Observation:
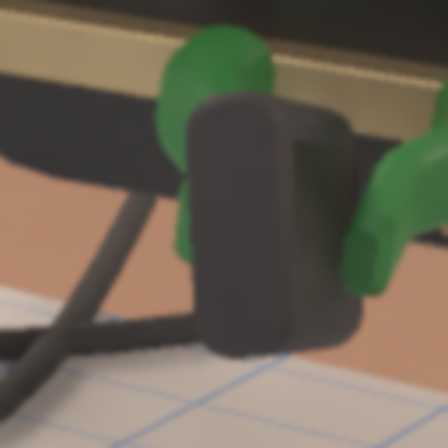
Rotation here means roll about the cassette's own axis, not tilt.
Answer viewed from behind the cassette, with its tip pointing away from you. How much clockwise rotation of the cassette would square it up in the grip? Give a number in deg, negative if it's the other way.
-15
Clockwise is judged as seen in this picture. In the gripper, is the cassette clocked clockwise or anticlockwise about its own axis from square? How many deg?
anticlockwise, 15°
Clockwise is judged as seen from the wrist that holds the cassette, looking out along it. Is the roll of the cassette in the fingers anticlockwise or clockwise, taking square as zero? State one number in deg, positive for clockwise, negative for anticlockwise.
15
